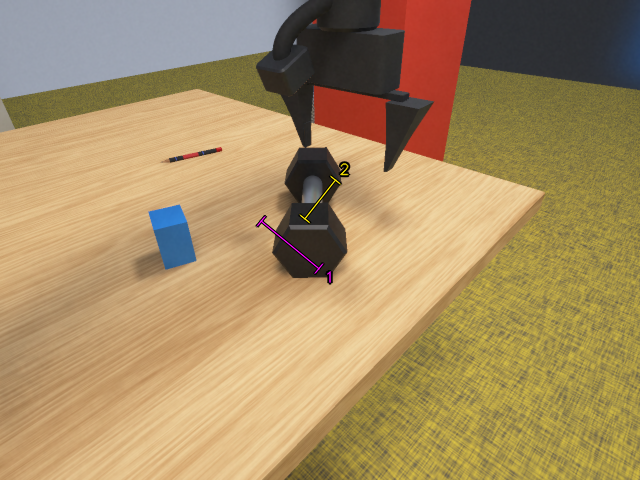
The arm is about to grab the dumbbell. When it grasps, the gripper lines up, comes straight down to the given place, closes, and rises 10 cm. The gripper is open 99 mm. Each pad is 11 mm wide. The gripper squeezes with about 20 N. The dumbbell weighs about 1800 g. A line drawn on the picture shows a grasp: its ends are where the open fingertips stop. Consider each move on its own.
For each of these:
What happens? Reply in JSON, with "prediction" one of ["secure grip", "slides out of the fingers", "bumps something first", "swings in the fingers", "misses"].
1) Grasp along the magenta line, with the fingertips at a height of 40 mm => {"prediction": "slides out of the fingers"}
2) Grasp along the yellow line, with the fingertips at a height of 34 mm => {"prediction": "bumps something first"}
